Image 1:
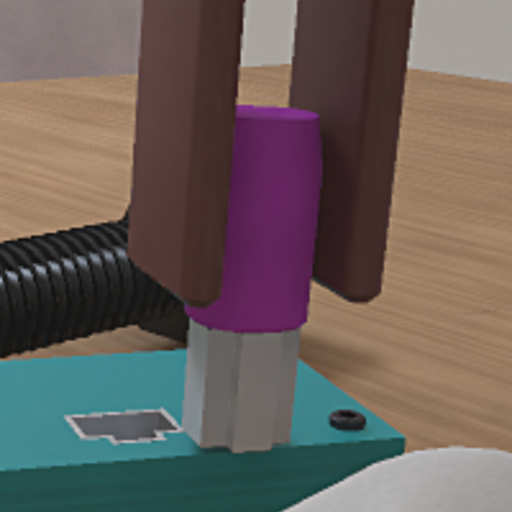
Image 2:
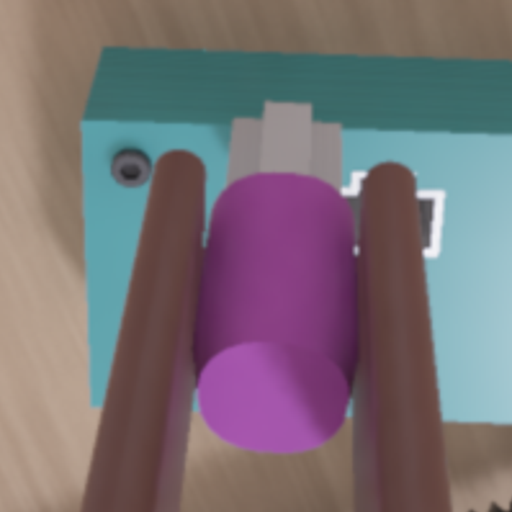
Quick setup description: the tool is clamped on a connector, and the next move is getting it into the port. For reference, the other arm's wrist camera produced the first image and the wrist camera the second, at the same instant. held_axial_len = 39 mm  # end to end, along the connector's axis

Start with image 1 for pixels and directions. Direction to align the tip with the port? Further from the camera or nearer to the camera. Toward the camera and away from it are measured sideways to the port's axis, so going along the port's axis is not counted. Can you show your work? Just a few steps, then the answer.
Image 1: tip at (235, 436), port at (123, 424)
Image 2: tip at (286, 145), port at (380, 221)
Let g be the gap along the axis, d the offset away from image 1's camera, and s the offset to the right in image 1
s ≈ 13.9 mm
In image 1 it looks -1.0 mm out along the axis: 0.94 g + 0.35 d - 0.01 s = -1.0
In image 2 it looks -9.0 mm out along the axis: 0.56 g + 0.72 d - 0.41 s = -9.0
Solving: g = 1.1 mm, d = -5.5 mm
So: further
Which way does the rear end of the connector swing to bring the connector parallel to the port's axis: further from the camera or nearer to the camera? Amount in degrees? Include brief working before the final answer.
Tip at (235, 436)
30 mm back along its center line: (256, 193)
If it were straight, that would be at (251, 194)
The difference has a component of 1.0 px further from the camera
At about 1.73 px/mm, that's 1.0 / 1.73 = 0.6 mm
Its rear end leans asin(0.6 / 30) = 1° that way, so its tip points nearer to the camera
So: nearer, 1°
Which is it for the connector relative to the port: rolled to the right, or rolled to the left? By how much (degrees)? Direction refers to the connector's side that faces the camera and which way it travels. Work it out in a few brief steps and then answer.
Across its tip, its midline runs from (190, 439) to (279, 434)
Matched to the port, that would run from (190, 439) to (278, 434)
So it's rolled about 1° to the left
So: left, 1°
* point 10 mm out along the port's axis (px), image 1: (126, 348)
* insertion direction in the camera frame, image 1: [-0.03, 0.95, 0.32]
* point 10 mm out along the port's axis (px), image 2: (386, 275)
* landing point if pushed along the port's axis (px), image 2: (286, 140)
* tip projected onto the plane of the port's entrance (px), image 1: (234, 446)
